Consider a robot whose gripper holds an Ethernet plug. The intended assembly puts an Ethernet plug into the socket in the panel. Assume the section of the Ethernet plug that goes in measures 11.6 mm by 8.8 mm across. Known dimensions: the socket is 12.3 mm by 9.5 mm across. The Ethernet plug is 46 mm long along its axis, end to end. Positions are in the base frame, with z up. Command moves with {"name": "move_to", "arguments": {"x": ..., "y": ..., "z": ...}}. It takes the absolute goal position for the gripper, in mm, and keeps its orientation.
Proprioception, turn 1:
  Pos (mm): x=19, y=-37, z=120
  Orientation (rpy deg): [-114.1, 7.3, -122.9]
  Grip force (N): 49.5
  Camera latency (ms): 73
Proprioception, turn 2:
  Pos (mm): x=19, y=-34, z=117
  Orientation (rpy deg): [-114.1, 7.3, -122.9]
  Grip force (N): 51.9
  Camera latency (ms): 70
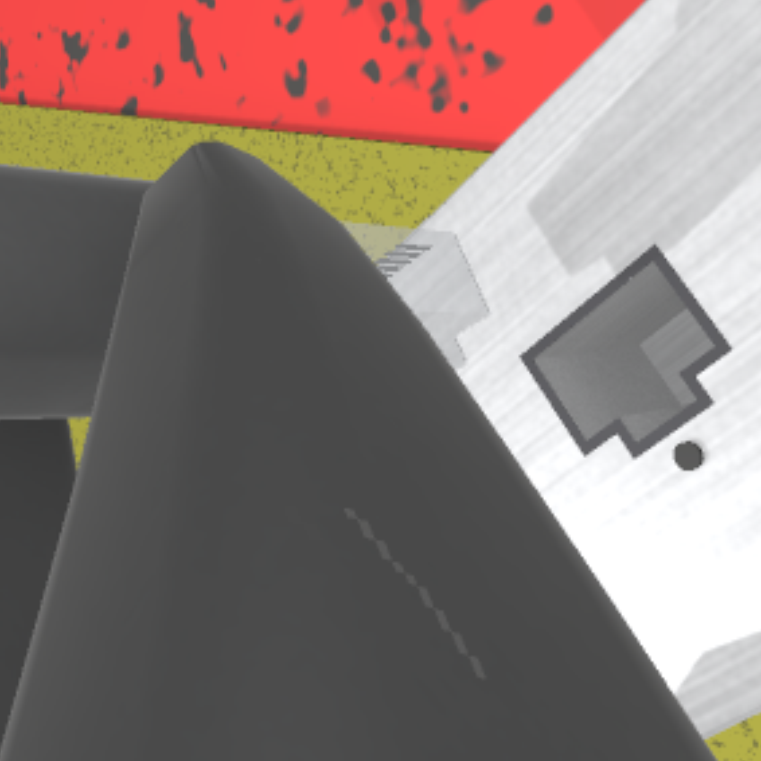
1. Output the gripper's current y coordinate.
-34 mm
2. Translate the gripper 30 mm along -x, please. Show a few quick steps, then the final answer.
Now at x=19, y=-34, z=117
Move by x=-30, y=0, z=0
x: 19 - 30 = -11
y: -34 + 0 = -34
z: 117 + 0 = 117
=> {"name": "move_to", "arguments": {"x": -11, "y": -34, "z": 117}}
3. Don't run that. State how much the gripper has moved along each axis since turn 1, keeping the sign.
x=0, y=3, z=-3
